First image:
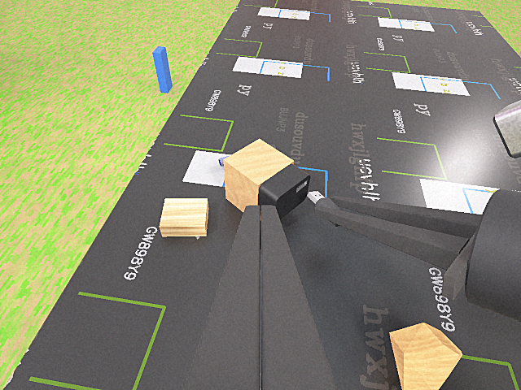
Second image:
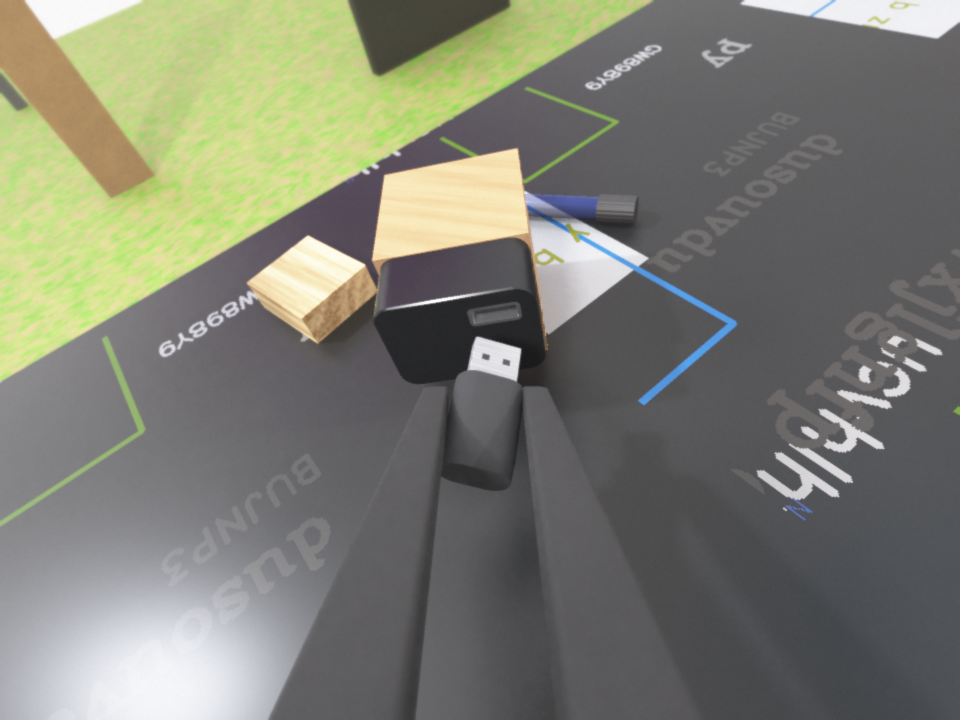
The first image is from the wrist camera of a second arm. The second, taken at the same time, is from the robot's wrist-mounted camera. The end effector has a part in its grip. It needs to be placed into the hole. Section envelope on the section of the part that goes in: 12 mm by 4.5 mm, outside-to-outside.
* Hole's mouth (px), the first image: (301, 186)
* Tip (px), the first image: (312, 193)
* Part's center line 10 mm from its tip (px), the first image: (320, 200)
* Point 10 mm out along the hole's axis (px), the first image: (310, 192)
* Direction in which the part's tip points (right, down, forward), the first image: [-0.57, -0.62, 0.55]
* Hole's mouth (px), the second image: (494, 314)
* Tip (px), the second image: (496, 347)
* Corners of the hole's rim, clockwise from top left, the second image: (470, 311), (516, 304), (518, 316), (474, 324)
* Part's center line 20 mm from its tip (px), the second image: (485, 412)
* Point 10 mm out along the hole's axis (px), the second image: (496, 342)
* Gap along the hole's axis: 0.0116 m
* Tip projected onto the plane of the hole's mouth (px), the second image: (494, 314)
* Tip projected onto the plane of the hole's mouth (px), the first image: (301, 186)
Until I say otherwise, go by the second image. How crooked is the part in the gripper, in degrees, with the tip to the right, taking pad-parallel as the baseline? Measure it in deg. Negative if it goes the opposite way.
8.3
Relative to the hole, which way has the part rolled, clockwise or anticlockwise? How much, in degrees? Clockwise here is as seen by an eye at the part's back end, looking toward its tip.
25.5 degrees clockwise
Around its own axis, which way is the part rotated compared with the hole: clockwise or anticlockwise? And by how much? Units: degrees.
25.5 degrees clockwise
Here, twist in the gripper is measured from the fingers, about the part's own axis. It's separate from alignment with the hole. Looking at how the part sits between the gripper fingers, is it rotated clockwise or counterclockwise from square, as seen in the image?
Clockwise
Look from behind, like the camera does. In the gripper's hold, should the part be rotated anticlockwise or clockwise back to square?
It should be rotated anticlockwise by 14.2 degrees.
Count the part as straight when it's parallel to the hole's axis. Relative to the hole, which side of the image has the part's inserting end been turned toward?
Right
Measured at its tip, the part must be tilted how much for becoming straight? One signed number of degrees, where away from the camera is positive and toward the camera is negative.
+1.6°
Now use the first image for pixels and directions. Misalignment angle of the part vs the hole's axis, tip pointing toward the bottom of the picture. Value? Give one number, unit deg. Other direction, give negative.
-8.0
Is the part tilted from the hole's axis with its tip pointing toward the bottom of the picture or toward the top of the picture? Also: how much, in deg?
8.0 degrees up
